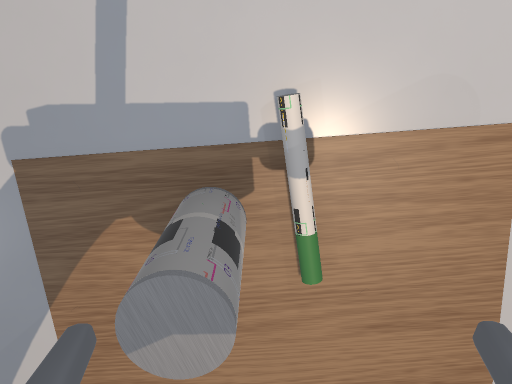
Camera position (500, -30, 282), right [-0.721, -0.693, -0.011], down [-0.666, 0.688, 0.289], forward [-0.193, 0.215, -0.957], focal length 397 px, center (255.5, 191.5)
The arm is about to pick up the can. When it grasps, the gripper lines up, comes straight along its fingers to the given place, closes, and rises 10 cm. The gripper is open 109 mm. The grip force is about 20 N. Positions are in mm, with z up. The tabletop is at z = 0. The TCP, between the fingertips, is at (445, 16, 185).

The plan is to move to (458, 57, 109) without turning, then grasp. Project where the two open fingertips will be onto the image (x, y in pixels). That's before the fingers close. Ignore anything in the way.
(85, 271) and (309, 269)

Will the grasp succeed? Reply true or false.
true

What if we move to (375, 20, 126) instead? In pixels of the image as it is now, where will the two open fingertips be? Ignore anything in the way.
(260, 347) and (496, 345)
